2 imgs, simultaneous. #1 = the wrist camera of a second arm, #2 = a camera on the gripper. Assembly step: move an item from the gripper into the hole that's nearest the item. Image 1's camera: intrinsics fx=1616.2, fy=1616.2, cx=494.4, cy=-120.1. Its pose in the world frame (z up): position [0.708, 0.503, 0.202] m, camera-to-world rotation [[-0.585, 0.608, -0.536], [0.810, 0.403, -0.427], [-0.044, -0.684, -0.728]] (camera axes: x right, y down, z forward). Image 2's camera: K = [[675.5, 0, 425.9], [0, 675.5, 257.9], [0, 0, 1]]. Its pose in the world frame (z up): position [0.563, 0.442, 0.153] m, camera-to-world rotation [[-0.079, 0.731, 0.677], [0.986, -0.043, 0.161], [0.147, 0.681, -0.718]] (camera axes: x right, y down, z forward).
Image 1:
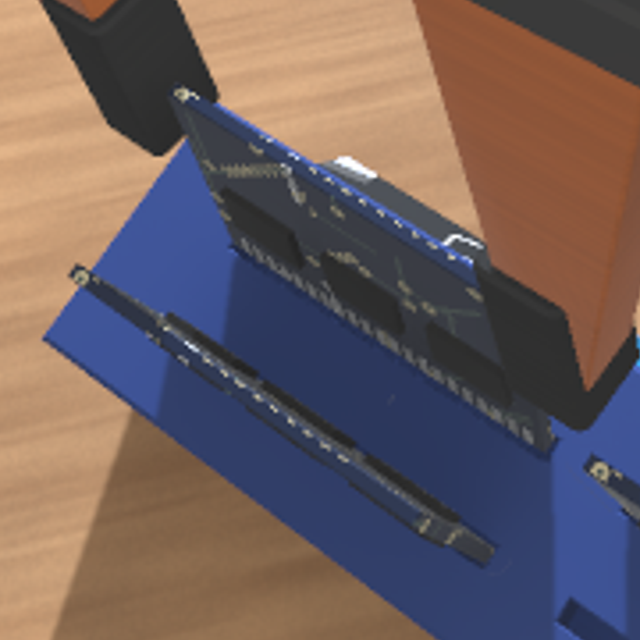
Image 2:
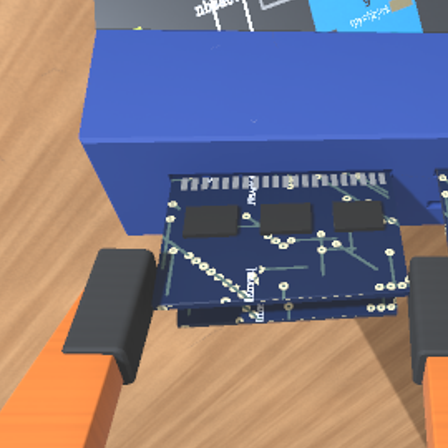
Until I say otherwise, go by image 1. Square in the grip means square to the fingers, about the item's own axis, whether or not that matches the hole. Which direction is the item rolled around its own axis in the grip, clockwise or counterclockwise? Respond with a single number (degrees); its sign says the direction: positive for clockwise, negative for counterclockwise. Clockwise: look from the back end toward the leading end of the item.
-1

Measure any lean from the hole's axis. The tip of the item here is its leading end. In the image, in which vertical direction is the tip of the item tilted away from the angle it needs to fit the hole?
Down
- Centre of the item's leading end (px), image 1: (385, 337)
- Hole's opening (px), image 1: (386, 339)
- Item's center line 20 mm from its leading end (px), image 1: (359, 256)
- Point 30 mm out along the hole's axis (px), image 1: (301, 268)
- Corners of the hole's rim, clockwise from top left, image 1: (242, 229), (560, 440), (546, 462), (229, 247)
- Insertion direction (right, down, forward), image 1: [0.22, 0.47, 0.86]
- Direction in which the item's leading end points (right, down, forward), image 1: [0.08, 0.64, 0.77]
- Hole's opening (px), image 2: (284, 176)
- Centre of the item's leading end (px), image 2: (284, 177)
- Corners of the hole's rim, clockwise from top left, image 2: (169, 175), (392, 170), (391, 177), (171, 182)
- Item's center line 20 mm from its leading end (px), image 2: (284, 246)
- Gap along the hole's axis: 0 mm
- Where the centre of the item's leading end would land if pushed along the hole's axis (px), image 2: (284, 176)
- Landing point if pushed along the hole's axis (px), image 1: (386, 338)
